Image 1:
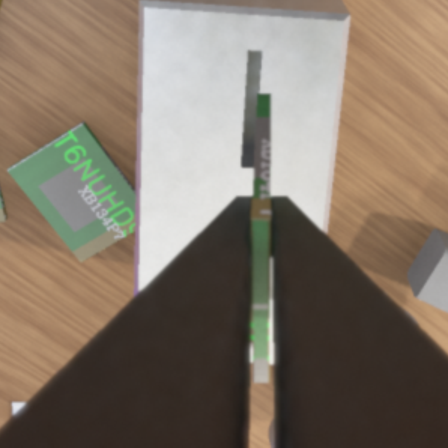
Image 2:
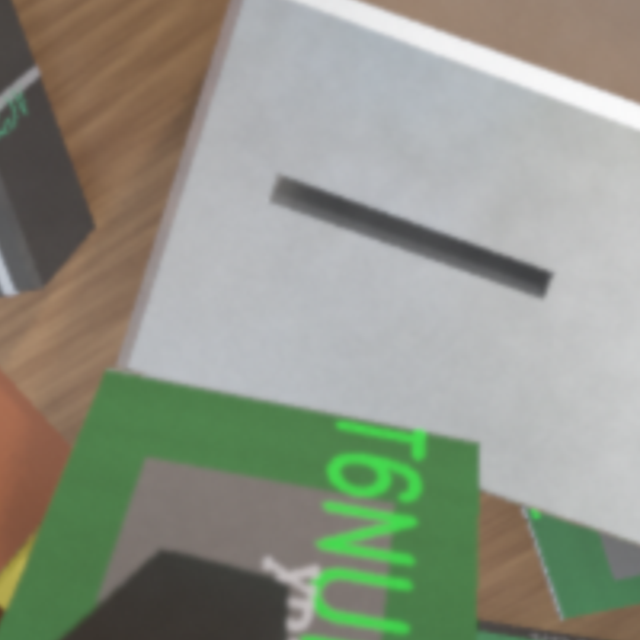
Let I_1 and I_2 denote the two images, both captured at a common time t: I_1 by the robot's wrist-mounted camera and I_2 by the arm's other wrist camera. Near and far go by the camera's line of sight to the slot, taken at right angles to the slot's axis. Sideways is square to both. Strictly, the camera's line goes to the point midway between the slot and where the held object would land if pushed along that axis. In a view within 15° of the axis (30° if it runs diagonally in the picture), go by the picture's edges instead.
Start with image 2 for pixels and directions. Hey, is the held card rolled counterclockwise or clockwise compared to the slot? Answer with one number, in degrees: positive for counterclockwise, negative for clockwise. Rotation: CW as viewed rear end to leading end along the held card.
4

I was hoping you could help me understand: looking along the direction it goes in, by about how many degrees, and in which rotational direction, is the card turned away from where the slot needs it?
4° counterclockwise

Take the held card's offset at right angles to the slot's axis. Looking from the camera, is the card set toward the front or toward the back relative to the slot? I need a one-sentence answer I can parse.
It is set toward the front.

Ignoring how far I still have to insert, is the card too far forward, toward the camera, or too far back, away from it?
It's too far forward.

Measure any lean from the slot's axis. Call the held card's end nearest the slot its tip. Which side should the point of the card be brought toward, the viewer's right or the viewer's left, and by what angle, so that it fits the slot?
The viewer's right, 8°
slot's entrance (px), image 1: (251, 110)
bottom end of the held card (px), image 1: (264, 162)
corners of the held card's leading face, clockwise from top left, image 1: (257, 92), (271, 92), (270, 227), (257, 226)
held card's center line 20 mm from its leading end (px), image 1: (262, 242)
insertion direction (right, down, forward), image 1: [0.00, -0.30, 0.95]
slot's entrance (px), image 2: (412, 237)
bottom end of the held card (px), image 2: (295, 416)
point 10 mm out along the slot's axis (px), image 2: (389, 294)
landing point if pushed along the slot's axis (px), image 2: (390, 203)
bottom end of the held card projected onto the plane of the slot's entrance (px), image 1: (263, 98)

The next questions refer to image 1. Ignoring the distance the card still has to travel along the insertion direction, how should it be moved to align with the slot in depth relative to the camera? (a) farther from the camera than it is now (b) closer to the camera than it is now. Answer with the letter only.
a

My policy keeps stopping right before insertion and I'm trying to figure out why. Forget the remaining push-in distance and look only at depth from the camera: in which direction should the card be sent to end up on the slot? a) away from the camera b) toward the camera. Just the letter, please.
a
